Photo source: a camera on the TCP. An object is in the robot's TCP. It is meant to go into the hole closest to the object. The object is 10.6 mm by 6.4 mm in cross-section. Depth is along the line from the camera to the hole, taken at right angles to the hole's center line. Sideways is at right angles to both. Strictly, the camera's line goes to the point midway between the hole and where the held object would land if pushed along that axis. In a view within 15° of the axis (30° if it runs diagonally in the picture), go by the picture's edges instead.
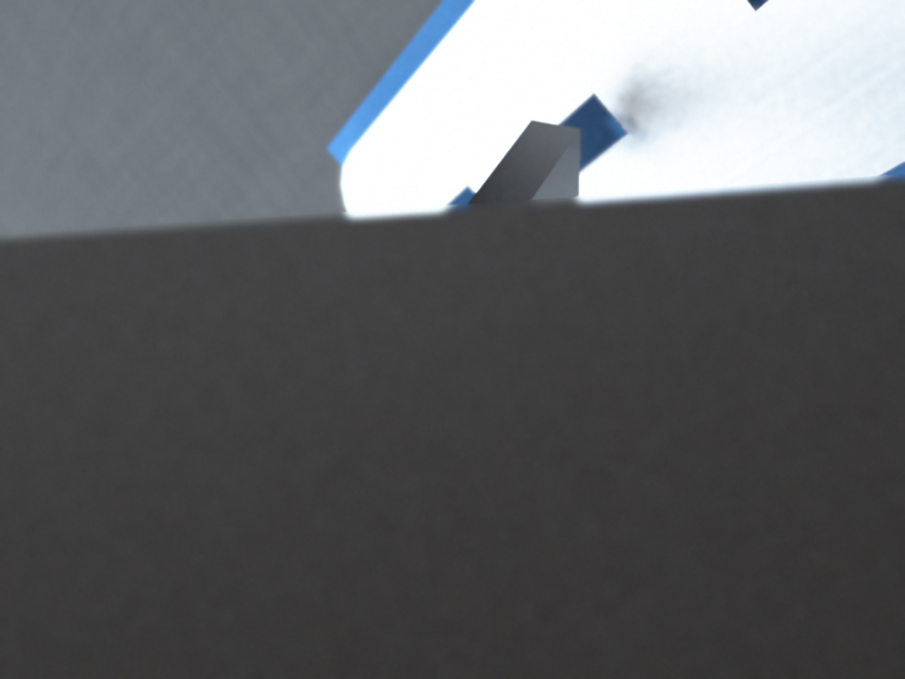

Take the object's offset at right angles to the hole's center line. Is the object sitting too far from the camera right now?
No
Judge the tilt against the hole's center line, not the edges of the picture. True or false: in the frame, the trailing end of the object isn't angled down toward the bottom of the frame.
False
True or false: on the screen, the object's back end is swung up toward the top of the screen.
False
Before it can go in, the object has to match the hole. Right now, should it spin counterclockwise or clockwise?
clockwise
